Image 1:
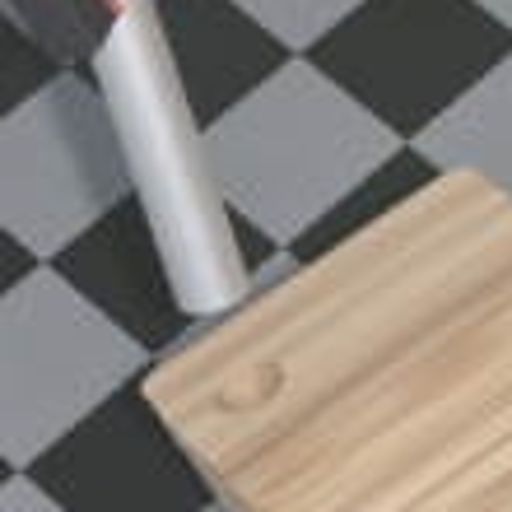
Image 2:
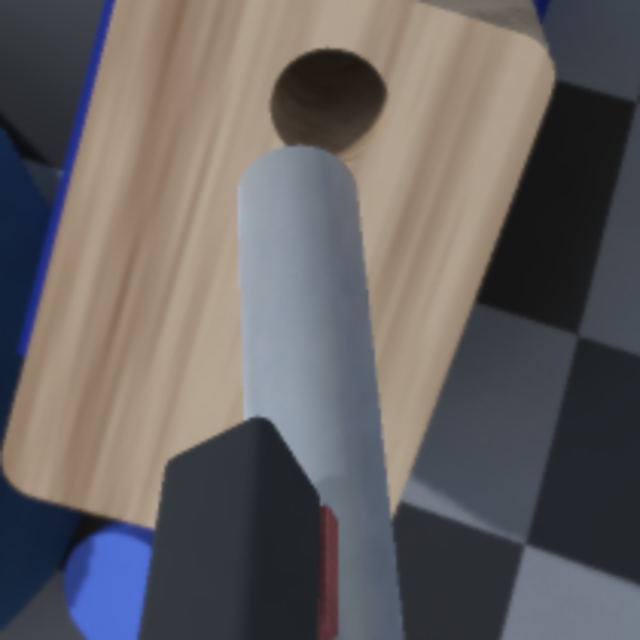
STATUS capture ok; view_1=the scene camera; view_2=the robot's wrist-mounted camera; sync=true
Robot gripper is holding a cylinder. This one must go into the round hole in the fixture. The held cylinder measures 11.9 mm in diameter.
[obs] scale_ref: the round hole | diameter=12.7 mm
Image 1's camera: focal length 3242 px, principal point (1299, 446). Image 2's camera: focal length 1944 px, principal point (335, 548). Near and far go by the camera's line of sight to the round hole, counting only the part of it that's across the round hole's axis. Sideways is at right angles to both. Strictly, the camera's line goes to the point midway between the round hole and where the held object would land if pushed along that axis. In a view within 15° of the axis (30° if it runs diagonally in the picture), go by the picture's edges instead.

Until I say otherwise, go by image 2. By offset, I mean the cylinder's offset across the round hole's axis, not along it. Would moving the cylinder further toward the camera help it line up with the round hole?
Yes

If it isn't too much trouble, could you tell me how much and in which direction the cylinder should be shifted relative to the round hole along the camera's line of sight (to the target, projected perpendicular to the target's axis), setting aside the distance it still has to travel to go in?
3 mm toward the camera

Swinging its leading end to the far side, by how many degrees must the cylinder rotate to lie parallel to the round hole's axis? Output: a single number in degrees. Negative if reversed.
16
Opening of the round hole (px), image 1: (249, 388)
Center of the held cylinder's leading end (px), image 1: (216, 301)
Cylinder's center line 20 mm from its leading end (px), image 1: (178, 192)
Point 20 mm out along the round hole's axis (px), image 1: (190, 302)
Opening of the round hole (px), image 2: (330, 107)
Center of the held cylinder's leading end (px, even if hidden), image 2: (297, 190)
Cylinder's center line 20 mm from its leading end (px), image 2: (305, 320)
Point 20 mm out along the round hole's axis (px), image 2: (329, 170)
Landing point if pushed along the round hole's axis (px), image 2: (300, 129)
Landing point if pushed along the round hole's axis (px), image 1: (270, 382)
